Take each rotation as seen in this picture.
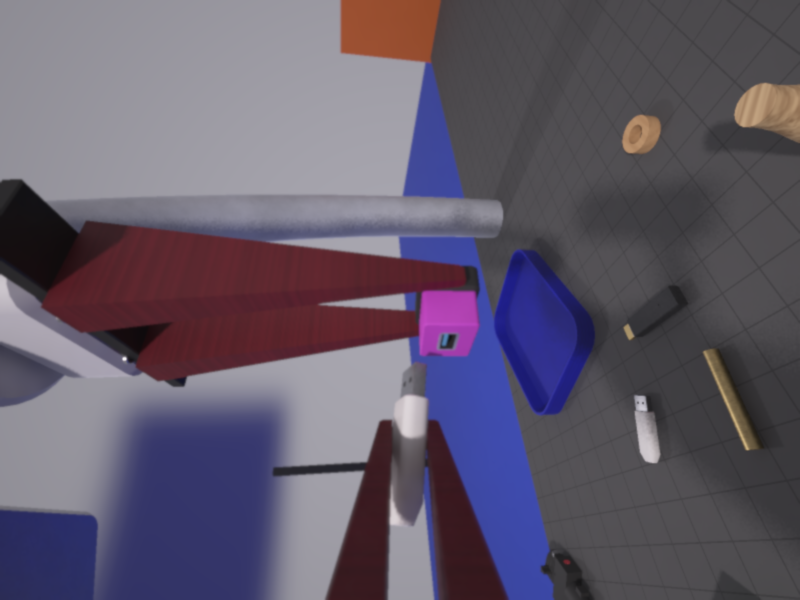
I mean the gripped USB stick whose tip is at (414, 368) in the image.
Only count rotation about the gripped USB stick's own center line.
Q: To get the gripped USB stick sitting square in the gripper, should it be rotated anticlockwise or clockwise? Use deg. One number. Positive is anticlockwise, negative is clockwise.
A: +21.6
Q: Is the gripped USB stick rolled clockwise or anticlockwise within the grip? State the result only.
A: Clockwise
